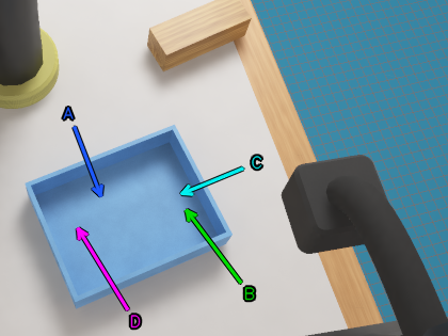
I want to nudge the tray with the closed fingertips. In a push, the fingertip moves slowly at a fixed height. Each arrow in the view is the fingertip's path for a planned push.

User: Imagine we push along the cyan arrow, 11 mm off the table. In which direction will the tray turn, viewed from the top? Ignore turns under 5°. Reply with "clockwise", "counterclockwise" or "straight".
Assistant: straight
